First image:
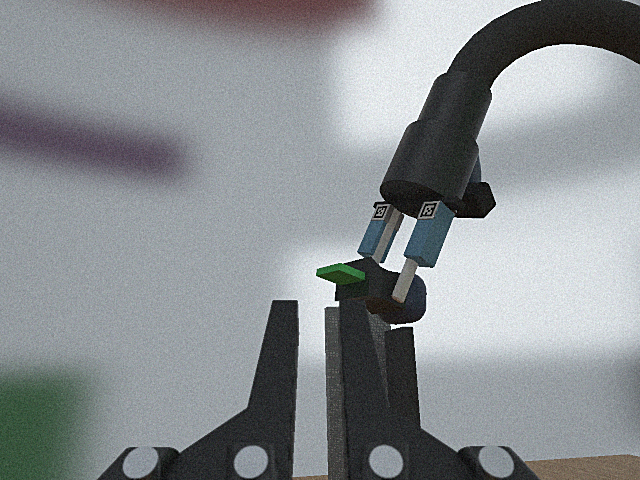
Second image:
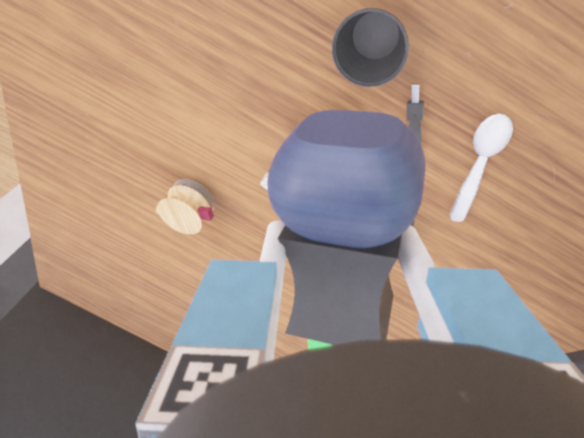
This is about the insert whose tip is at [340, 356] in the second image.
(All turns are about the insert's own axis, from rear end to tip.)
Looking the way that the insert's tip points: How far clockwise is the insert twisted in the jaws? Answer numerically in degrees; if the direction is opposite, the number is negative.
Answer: 16
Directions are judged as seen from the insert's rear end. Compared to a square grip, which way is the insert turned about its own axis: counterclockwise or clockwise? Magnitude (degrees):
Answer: clockwise, 16°
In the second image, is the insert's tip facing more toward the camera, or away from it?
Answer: away
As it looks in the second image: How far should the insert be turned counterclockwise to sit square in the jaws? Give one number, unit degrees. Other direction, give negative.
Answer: 16
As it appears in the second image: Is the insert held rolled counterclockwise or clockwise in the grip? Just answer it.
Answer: clockwise
